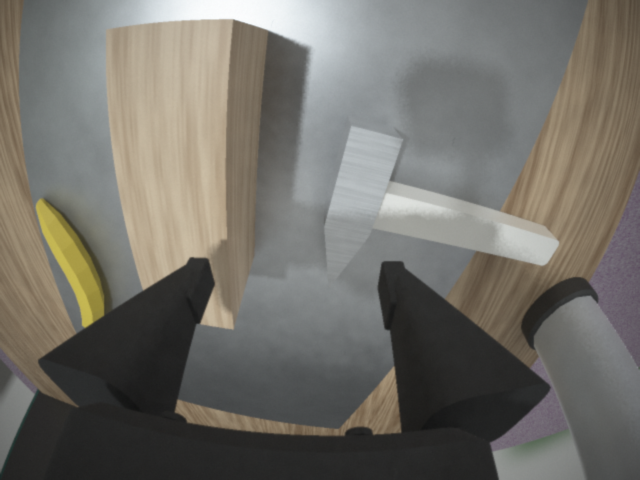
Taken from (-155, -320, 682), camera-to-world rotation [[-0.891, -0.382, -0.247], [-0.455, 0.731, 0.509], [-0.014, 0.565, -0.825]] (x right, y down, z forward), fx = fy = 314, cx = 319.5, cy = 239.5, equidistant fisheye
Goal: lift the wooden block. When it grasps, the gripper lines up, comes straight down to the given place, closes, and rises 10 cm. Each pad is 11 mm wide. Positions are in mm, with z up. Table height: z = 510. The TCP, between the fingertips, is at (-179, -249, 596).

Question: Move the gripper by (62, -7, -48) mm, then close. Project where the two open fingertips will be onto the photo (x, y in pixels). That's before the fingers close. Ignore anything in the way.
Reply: (136, 151) and (253, 143)

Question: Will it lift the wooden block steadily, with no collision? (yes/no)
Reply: yes
